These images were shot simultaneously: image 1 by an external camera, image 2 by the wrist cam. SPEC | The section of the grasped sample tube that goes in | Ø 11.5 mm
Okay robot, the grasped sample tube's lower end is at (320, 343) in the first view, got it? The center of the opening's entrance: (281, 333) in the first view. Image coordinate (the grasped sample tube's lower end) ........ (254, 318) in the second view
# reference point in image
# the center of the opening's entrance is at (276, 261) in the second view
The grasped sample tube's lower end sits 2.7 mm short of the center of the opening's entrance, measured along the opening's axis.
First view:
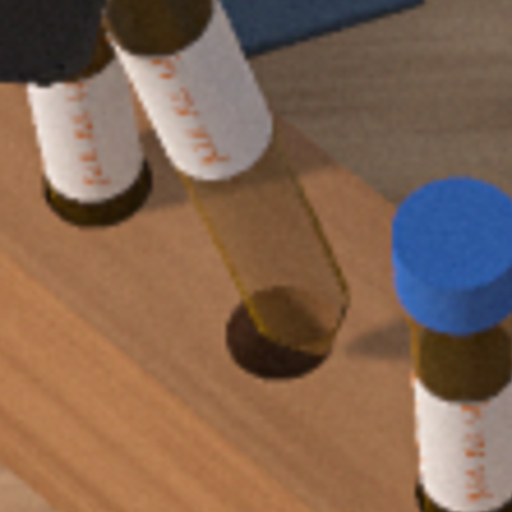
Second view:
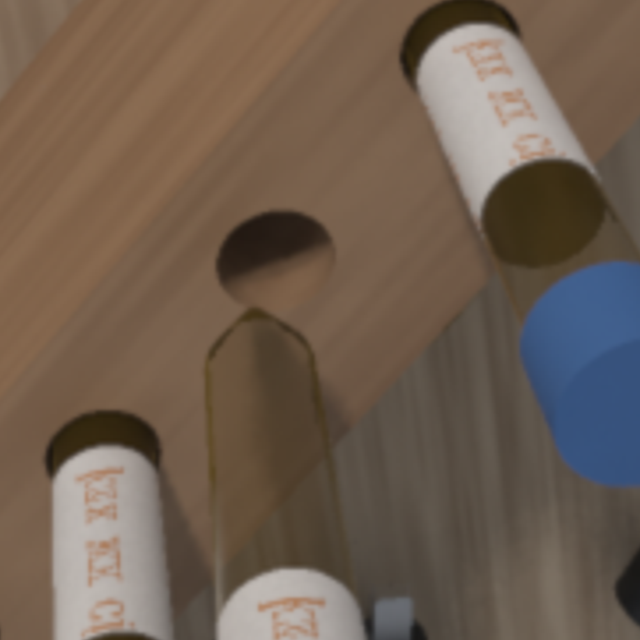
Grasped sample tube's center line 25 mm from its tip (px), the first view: (270, 239)
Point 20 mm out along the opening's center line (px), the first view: (268, 241)
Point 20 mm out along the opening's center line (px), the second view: (305, 386)
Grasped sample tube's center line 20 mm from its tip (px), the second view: (266, 425)
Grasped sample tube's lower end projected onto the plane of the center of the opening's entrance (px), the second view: (251, 302)
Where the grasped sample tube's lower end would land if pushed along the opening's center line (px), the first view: (322, 355)
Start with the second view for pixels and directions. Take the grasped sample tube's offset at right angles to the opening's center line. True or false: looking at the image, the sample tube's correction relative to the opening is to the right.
True
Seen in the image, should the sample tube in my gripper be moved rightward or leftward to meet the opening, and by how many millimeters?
Rightward, 3.6 mm
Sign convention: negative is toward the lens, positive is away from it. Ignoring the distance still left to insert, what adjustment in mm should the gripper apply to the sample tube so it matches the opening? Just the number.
-4.6
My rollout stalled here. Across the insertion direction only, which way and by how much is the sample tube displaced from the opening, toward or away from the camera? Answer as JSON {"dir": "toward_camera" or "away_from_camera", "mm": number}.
{"dir": "away_from_camera", "mm": 4.6}
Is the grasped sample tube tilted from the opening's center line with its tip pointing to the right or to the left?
Right
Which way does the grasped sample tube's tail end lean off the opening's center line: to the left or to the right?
Left
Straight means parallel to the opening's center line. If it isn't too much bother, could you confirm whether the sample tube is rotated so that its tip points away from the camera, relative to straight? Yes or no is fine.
Yes
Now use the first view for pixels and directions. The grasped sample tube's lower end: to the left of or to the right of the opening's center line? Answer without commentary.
Right
